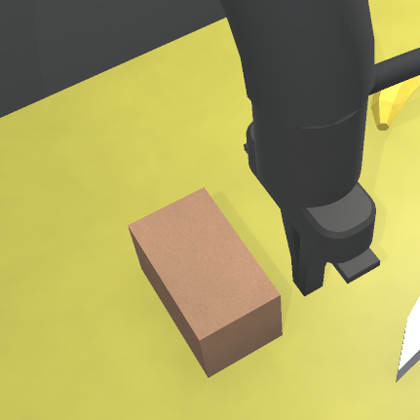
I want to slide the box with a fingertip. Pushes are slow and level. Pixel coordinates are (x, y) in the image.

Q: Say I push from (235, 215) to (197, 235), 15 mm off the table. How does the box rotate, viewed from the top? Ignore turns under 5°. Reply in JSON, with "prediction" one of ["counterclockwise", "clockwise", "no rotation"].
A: {"prediction": "counterclockwise"}
